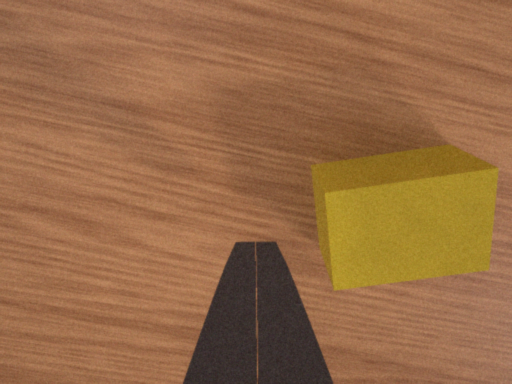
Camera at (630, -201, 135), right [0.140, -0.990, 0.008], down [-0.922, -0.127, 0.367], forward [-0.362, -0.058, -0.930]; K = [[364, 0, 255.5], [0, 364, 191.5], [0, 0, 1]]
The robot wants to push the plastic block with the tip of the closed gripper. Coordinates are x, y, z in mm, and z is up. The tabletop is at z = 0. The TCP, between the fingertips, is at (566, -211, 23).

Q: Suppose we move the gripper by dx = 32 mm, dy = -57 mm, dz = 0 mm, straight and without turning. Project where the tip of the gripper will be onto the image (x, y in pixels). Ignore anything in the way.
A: (442, 184)

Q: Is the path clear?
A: No.

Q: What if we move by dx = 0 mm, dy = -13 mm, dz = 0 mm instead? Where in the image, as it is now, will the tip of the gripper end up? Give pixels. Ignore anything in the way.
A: (291, 252)

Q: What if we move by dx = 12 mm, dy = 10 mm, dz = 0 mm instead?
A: (231, 213)

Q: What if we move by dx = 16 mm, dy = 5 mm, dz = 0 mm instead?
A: (246, 203)

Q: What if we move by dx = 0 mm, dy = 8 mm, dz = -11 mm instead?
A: (234, 230)

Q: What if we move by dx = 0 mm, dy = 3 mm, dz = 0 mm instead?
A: (248, 246)

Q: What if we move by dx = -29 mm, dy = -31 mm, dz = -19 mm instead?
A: (316, 292)
